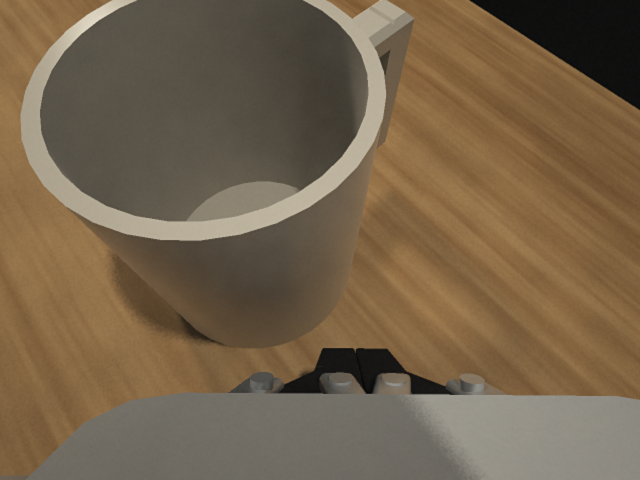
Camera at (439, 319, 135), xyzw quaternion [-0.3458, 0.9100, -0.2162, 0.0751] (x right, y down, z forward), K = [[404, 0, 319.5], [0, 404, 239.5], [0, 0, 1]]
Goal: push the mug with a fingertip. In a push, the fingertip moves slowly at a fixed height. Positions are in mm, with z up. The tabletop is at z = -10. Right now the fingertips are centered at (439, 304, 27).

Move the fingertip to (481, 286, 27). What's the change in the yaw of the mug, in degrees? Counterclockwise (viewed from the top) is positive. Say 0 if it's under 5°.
0

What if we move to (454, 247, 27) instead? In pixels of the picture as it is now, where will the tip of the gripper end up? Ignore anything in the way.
(433, 210)
